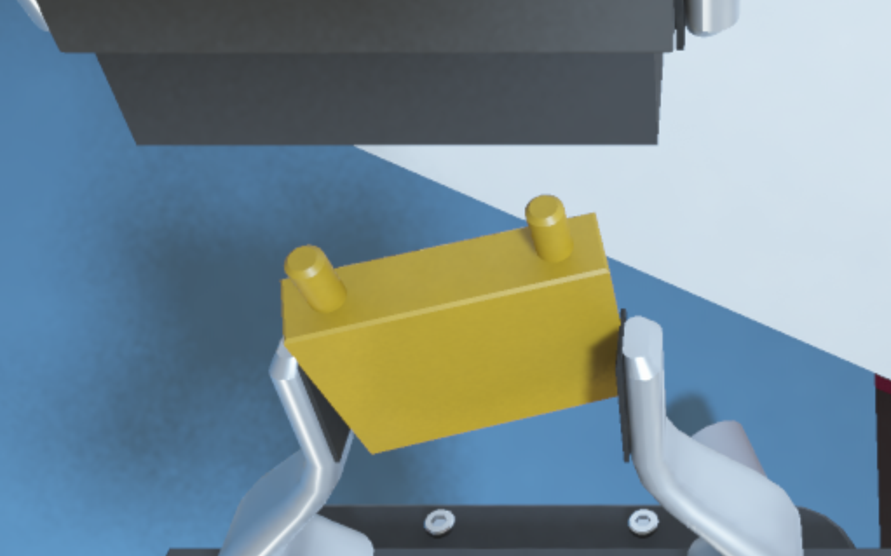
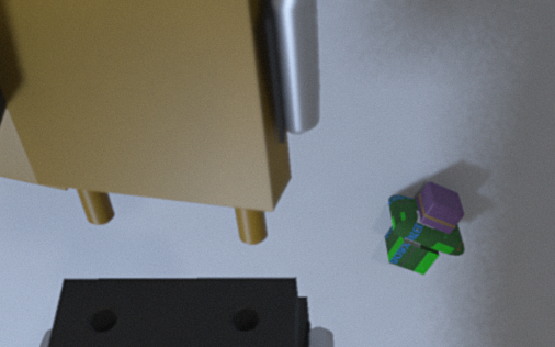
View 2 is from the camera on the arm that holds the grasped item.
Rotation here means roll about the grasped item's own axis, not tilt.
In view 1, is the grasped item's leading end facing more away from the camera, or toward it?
toward
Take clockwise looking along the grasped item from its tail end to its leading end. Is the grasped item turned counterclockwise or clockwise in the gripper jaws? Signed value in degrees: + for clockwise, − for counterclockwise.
14
